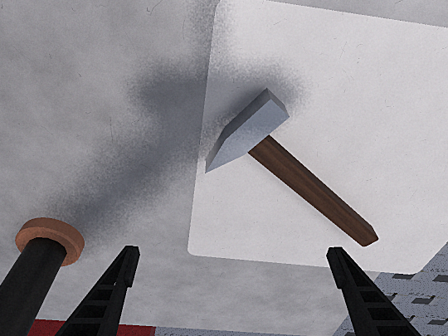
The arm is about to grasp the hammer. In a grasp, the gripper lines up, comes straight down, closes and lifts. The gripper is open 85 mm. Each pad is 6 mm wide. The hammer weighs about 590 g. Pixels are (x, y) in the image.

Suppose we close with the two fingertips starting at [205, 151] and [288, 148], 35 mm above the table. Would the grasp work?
No
